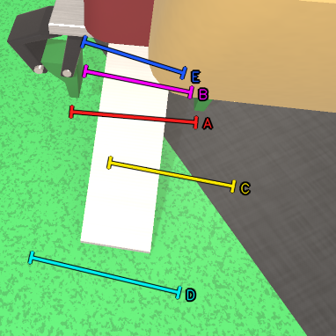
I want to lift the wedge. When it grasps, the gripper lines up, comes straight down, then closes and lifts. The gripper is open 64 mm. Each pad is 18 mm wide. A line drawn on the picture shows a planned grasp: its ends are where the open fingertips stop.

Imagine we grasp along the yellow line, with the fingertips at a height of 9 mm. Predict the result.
A finger hits the wedge on the way in.
